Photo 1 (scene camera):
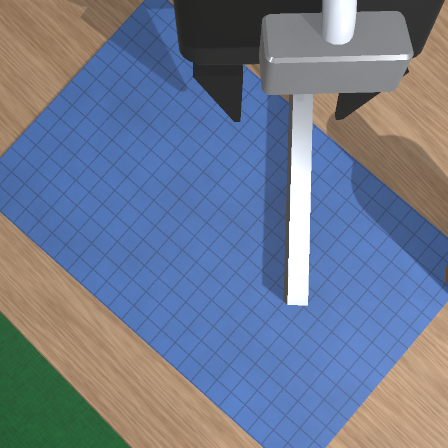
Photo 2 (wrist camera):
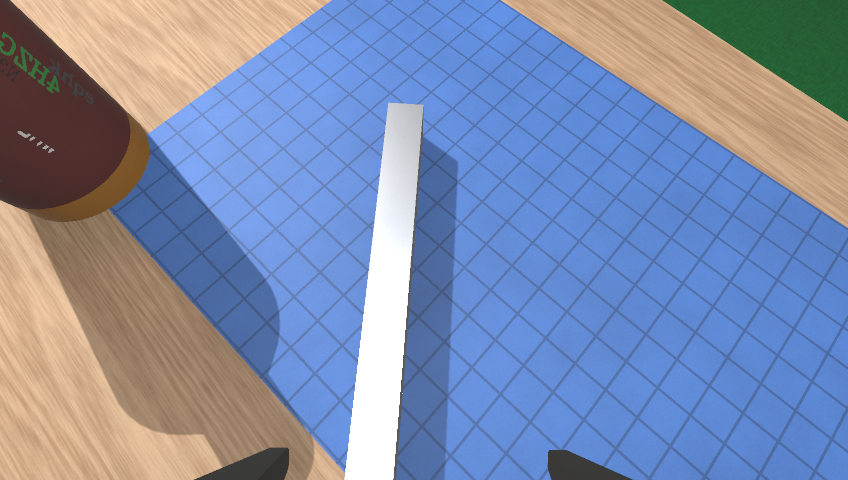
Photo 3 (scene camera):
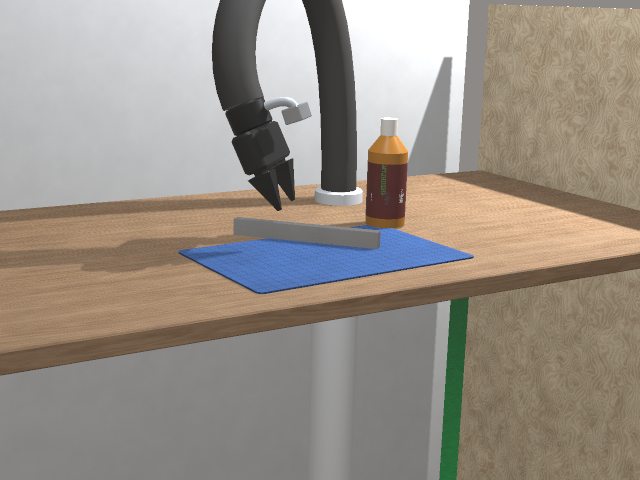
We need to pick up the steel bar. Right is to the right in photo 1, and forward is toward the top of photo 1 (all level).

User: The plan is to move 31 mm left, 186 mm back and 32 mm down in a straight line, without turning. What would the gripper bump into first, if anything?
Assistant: Nothing
